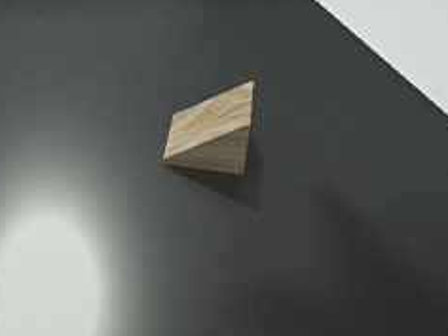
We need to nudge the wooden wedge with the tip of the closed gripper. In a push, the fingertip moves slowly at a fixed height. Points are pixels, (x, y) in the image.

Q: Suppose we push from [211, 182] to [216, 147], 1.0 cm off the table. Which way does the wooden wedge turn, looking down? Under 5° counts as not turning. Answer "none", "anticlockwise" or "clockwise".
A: none
